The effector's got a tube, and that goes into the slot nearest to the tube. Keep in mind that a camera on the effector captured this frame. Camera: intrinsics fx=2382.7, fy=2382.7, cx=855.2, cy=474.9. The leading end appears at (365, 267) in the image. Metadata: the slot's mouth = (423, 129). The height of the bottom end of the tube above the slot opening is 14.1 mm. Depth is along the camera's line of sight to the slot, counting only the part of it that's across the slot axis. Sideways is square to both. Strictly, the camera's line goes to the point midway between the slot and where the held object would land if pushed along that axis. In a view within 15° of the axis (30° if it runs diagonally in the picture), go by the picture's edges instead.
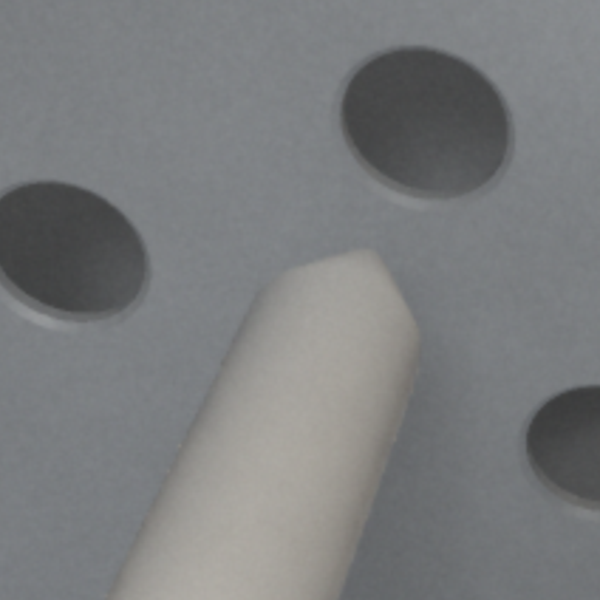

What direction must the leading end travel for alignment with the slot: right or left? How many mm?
Right, 0.4 mm
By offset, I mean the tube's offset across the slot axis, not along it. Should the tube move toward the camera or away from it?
toward
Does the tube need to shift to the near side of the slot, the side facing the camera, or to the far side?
near
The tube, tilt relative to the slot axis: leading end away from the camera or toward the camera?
Away
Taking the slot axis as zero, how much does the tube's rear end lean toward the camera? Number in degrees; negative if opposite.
2.3
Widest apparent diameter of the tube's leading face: 43 px
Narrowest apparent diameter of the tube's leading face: 36 px
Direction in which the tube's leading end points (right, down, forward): [0.03, -0.55, 0.84]
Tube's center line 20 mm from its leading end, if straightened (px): (308, 416)
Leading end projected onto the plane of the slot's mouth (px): (399, 176)
